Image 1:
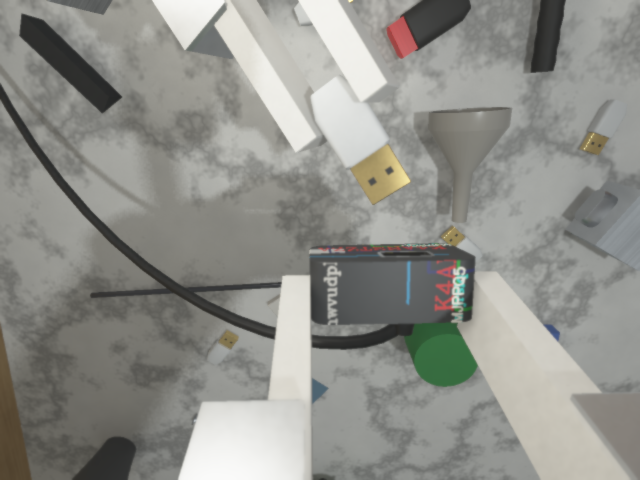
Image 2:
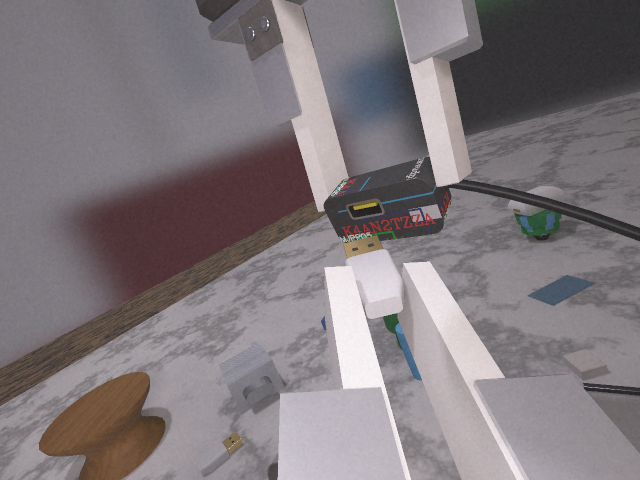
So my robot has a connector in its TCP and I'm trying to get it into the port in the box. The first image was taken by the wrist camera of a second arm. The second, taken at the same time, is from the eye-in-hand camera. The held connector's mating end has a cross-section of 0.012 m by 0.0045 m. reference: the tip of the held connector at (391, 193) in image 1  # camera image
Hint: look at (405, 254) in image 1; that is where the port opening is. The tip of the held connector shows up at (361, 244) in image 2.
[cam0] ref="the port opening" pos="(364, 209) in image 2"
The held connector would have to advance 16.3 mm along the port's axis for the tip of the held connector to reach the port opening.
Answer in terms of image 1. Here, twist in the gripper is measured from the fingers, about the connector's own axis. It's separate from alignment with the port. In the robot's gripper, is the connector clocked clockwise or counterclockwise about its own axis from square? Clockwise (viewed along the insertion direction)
Counterclockwise

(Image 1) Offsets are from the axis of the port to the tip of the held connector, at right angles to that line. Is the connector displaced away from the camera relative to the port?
Yes

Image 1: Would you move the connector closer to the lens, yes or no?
Yes

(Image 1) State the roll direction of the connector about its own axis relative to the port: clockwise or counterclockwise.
Clockwise

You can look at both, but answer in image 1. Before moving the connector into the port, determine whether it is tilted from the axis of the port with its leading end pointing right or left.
Right

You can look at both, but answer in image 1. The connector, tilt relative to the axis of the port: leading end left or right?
Right

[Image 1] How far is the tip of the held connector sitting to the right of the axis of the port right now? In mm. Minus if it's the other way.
-4

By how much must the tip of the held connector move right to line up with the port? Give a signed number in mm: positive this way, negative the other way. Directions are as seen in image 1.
4
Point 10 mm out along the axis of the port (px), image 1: (406, 217)
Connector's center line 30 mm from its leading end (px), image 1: (333, 99)
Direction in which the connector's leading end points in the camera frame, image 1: [0.54, 0.83, 0.09]
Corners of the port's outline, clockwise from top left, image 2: (347, 206), (377, 200), (382, 212), (353, 218)
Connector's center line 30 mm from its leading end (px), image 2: (380, 299)
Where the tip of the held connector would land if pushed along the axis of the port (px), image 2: (376, 218)
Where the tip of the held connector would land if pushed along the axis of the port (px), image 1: (390, 250)
